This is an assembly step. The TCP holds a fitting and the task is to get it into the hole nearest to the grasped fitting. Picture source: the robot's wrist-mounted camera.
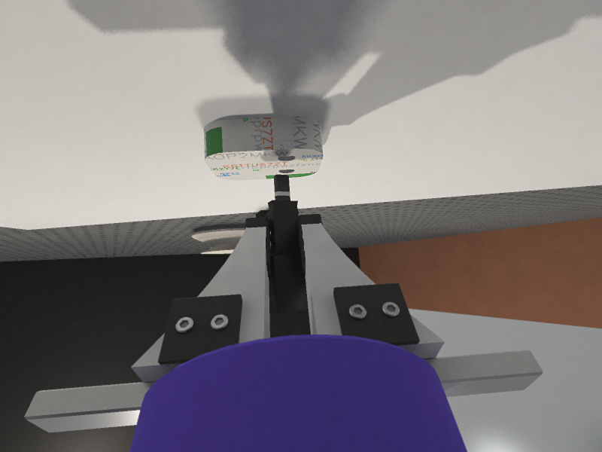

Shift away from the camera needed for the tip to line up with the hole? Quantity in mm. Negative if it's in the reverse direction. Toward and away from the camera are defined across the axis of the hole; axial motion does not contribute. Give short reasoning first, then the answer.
Tip at (281, 175), hole at (286, 158)
Gap along the axis ≈ 5.7 mm
Pushed straight in, it lands at (280, 160)
Its miss has a component of 2.3 px away from the camera
Scale that way ≈ 0.88 px/mm
Offset = 2.3 / 0.88 = 2.6 mm
=> -2.6
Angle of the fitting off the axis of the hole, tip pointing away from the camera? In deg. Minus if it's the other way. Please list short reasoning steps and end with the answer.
If it were straight, the fitting would be seen about 74° from end-on
It's seen about 74° from end-on
Its back end leans 74 - 74 = 0°
=> 0
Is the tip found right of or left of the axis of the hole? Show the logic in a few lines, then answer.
Tip at (281, 175), hole at (286, 158)
Gap along the axis ≈ 5.7 mm
Pushed straight in, it lands at (280, 160)
Its miss has a component of 6.6 px left
Scale that way ≈ 2.74 px/mm
Offset = 6.6 / 2.74 = 2.4 mm
=> left
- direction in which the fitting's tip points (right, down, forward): [-0.07, -0.99, 0.12]
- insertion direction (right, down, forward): [-0.07, -0.99, 0.12]
